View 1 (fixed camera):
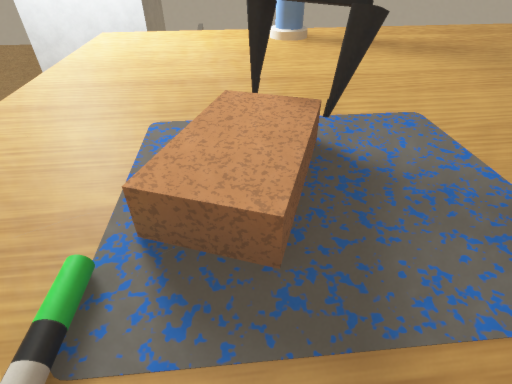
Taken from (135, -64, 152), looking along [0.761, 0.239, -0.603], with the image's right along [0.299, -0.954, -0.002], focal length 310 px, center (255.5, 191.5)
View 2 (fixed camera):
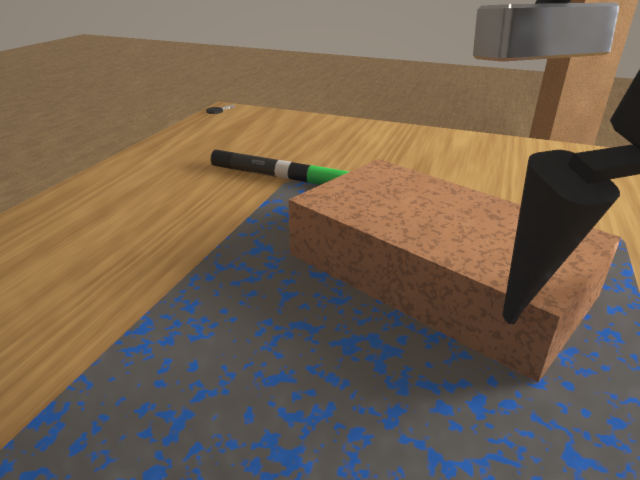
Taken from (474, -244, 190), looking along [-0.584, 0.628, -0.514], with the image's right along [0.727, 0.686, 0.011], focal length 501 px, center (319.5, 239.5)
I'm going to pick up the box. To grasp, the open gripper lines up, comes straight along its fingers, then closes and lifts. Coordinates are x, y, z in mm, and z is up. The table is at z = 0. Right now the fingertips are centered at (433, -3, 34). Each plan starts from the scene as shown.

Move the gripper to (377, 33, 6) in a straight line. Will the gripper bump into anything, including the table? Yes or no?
Yes

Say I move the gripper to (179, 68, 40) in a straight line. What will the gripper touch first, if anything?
The box

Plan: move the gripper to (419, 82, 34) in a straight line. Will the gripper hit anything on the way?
Yes.
